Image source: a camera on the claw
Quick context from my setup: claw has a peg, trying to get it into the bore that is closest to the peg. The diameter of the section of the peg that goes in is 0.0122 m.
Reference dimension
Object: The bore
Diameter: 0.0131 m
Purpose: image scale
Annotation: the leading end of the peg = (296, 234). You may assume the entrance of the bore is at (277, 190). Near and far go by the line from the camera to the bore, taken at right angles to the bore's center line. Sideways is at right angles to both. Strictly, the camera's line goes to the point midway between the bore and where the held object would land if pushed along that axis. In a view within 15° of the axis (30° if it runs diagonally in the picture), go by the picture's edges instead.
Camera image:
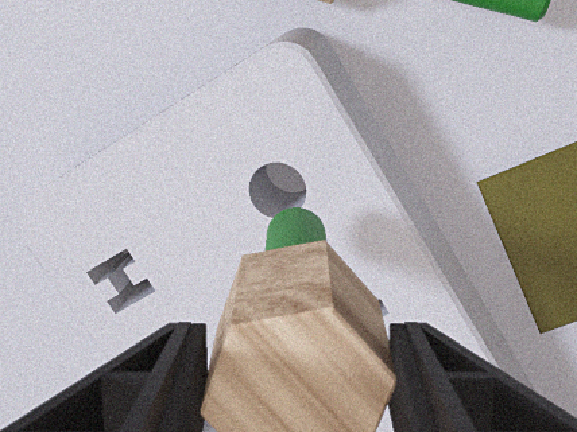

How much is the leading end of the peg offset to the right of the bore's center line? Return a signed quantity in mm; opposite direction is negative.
+8.0
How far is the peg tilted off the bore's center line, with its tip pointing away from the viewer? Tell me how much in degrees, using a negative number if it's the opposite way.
+5
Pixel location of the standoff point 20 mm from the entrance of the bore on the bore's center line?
(261, 215)
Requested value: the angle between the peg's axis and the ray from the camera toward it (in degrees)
16°
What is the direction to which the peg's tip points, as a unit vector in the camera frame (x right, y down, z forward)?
[-0.01, -0.33, 0.95]
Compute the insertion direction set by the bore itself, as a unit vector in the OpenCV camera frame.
[0.14, -0.35, 0.93]
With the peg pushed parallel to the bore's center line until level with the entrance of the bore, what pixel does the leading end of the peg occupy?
(308, 208)
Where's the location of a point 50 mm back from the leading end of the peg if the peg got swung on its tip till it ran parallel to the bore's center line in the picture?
(251, 329)
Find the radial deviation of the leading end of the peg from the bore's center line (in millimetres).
8.0 mm
